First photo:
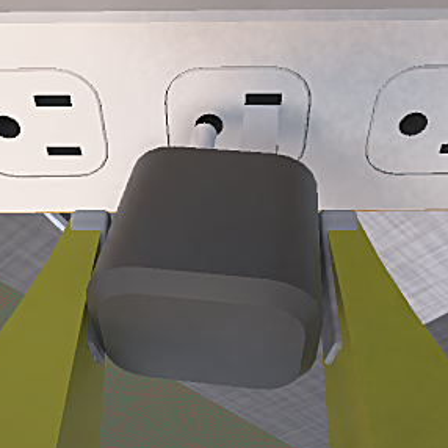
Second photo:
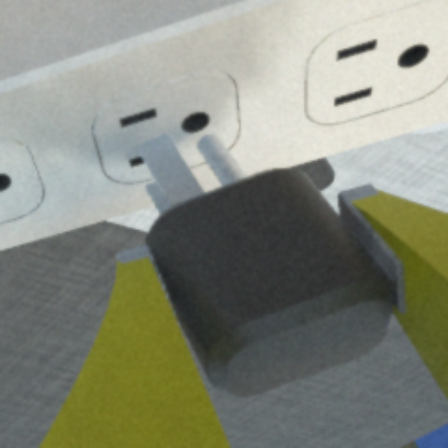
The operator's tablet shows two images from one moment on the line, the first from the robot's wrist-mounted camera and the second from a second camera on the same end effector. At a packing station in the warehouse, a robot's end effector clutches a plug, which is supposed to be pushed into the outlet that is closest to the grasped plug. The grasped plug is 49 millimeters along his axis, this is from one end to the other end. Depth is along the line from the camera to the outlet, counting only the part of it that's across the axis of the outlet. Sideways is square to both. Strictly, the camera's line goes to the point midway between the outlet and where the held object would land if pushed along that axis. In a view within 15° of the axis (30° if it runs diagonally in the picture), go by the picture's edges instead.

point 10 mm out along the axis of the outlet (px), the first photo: (239, 154)
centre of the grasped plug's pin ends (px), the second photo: (179, 151)
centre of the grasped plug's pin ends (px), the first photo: (234, 133)
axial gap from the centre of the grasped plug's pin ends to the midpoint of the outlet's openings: 5.1 mm
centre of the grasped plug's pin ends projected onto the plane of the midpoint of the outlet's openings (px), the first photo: (233, 119)
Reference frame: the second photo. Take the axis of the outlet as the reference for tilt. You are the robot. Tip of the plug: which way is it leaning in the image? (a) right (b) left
b
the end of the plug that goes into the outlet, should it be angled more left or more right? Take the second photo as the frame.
right
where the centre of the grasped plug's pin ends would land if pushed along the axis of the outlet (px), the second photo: (171, 134)
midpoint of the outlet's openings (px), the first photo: (237, 125)
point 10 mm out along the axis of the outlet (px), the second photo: (182, 165)
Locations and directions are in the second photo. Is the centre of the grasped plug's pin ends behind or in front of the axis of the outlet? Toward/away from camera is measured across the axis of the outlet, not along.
behind
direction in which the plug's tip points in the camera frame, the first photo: [0.12, -0.62, 0.78]
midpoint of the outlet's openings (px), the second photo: (167, 131)
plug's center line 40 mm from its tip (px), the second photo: (280, 308)
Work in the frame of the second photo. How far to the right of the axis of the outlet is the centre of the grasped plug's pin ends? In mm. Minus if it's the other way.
0.5
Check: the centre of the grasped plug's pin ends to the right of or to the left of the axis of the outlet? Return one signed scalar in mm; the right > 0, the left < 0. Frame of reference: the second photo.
0.5
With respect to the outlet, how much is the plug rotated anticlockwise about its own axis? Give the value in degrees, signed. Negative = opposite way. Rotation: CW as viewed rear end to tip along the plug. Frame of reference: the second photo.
-1
